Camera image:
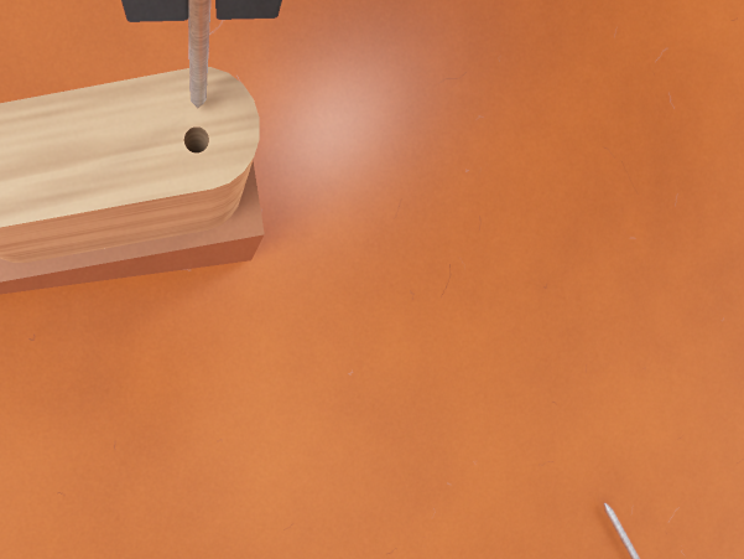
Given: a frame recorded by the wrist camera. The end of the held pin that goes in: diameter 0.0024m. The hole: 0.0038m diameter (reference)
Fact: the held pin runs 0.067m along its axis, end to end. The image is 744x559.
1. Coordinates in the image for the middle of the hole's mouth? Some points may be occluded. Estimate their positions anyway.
(196, 139)
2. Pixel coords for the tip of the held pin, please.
(198, 107)
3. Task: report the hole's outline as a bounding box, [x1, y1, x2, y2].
[184, 126, 209, 153]
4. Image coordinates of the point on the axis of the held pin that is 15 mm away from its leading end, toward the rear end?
(198, 56)
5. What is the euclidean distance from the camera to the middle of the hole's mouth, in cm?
9.4 cm
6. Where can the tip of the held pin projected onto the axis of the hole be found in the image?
(196, 137)
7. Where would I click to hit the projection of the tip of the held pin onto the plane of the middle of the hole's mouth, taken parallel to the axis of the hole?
(197, 110)
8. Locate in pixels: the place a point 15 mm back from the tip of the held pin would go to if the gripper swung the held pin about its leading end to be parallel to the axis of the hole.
(198, 56)
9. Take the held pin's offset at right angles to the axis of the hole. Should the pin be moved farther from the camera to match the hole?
No
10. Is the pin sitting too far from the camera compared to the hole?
Yes
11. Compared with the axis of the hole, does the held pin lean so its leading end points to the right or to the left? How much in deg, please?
0 degrees
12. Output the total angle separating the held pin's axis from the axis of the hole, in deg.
0
